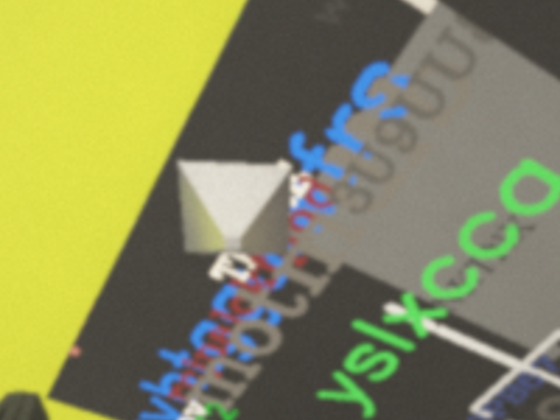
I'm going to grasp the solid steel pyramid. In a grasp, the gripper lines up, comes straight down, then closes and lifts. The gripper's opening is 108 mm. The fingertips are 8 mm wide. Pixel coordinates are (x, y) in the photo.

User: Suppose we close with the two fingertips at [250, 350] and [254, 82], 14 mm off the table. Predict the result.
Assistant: It slips out of the fingers as they lift.
